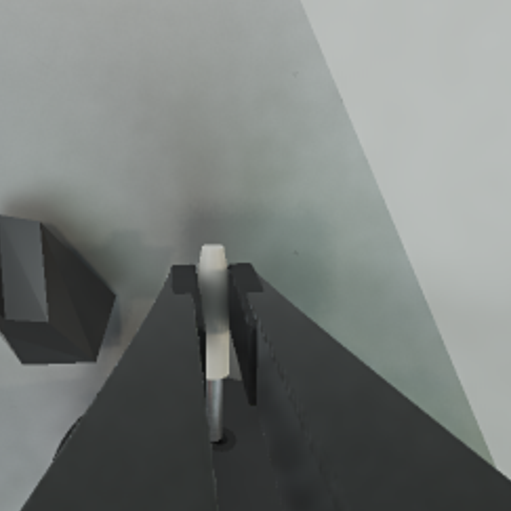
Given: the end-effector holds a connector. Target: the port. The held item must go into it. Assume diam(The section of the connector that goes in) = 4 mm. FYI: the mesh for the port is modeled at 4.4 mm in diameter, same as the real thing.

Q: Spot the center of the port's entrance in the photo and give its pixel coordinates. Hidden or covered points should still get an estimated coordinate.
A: [219, 438]

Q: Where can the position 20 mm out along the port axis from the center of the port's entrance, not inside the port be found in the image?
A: [227, 377]

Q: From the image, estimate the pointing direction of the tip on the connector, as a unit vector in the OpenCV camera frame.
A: [0.01, 0.97, 0.25]

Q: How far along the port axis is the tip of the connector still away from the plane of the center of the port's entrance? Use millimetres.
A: 2 mm

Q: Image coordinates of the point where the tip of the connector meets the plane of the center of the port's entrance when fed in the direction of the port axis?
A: [213, 445]

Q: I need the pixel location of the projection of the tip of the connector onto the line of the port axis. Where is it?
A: [220, 432]

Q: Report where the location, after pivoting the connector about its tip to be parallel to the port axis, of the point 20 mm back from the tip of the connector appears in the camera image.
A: [222, 375]

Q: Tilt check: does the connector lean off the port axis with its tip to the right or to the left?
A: Right

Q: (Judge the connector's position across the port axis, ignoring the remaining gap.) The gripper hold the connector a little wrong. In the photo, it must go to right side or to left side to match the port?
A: Right side

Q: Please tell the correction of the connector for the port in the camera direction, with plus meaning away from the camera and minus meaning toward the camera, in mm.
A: +3 mm

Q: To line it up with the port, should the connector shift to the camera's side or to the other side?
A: the other side

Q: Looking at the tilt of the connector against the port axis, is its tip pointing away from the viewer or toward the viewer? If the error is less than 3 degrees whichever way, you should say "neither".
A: Toward

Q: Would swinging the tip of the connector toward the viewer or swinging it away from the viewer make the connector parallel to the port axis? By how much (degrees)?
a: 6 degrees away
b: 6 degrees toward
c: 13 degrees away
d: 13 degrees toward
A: c
